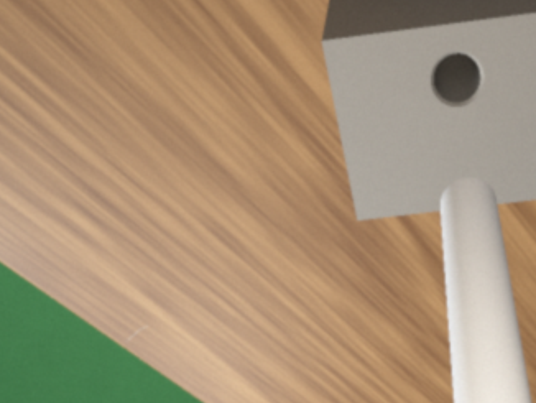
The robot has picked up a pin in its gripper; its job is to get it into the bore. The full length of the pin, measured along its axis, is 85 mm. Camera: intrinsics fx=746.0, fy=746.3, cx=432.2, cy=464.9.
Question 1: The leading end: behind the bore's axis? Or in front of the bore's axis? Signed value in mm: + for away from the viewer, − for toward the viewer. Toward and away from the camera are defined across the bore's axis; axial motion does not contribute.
3

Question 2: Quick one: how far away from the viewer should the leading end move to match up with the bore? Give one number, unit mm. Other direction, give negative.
-3

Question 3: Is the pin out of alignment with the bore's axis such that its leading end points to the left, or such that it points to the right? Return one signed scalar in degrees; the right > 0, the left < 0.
0

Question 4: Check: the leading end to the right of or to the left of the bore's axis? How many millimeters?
1 mm left

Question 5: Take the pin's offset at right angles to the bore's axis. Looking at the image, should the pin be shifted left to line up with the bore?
No
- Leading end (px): (468, 204)
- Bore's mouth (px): (457, 79)
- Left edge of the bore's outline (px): (434, 84)
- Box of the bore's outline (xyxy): [433, 54, 480, 104]
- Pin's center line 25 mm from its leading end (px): (476, 272)
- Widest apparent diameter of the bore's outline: 50 px
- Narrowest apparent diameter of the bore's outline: 47 px
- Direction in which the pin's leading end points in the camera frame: [-0.03, -0.74, 0.67]
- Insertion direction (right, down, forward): [-0.03, -0.74, 0.67]
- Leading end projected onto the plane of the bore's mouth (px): (453, 94)
